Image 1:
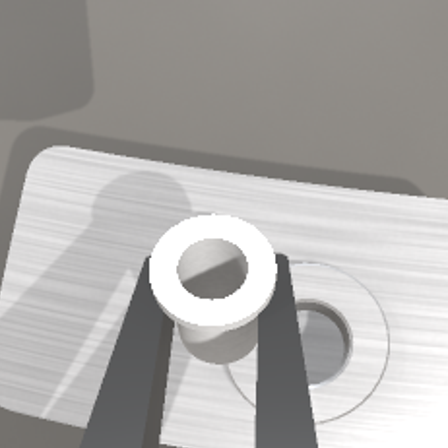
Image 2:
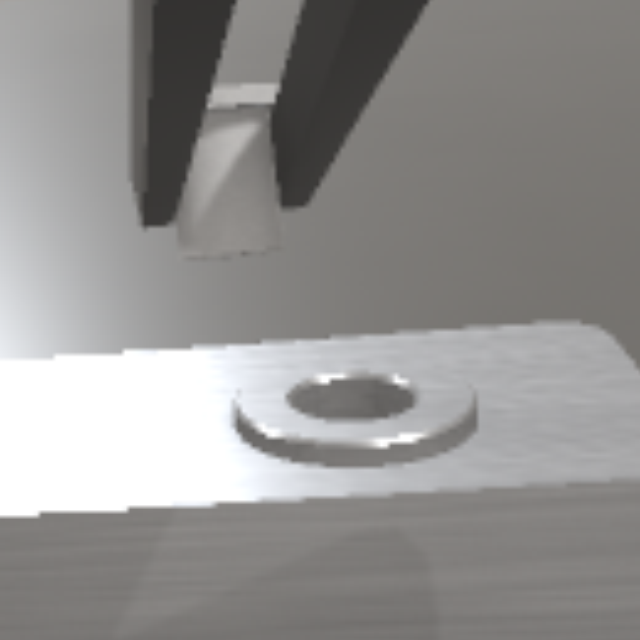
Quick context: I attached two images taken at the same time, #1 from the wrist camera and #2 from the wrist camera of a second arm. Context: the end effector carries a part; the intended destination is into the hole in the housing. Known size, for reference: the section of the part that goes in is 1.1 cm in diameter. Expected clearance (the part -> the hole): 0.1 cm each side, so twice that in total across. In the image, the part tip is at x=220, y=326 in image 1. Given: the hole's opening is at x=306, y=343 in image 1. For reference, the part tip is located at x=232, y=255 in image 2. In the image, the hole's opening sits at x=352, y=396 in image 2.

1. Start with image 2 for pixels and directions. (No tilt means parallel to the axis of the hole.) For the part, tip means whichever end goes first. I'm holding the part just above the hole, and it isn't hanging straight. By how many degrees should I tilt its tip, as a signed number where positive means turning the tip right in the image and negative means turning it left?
-4°
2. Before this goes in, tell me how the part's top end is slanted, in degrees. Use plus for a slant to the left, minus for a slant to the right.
+4°
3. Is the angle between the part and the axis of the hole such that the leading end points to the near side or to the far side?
near side
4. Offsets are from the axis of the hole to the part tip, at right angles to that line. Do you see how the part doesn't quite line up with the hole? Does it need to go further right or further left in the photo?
It needs to go further right.
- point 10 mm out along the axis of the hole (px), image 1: x=307, y=340
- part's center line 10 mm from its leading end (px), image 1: x=215, y=294
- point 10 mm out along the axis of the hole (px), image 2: x=348, y=309
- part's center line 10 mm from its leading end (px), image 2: x=221, y=163
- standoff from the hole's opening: 17.3 mm
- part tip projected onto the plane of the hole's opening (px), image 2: x=242, y=404
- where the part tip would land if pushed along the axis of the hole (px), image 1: x=229, y=333
